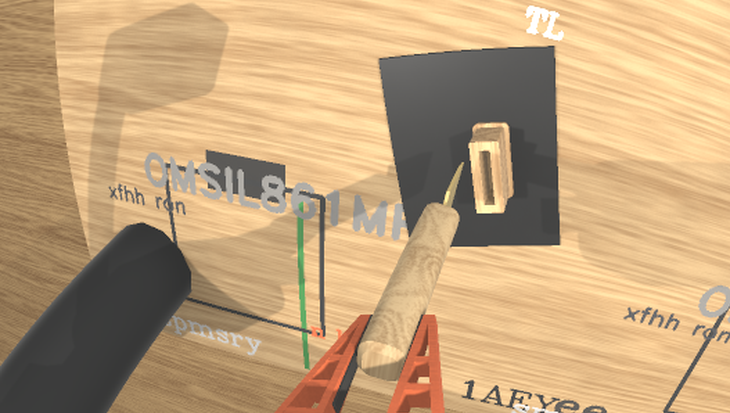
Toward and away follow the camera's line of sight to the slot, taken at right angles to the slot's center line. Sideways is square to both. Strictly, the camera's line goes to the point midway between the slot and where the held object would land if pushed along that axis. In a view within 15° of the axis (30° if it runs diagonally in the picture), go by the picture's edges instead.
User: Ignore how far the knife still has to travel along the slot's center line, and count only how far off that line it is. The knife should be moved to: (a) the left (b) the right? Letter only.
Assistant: b

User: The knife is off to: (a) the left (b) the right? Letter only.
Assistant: a

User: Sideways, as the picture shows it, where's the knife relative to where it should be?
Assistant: Too far left

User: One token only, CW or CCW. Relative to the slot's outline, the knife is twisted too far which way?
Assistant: CW

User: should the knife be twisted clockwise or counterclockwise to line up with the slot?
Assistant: counterclockwise

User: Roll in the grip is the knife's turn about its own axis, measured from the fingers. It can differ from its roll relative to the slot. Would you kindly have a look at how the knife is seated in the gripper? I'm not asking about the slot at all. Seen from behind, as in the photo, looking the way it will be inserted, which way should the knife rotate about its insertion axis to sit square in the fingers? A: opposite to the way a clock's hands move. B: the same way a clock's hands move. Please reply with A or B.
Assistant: A
